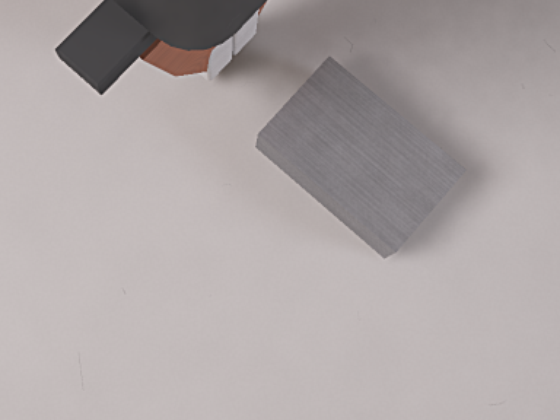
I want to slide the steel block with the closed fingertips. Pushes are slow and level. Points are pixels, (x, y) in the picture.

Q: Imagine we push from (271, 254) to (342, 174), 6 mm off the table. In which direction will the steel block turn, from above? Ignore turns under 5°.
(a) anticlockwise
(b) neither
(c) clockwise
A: b
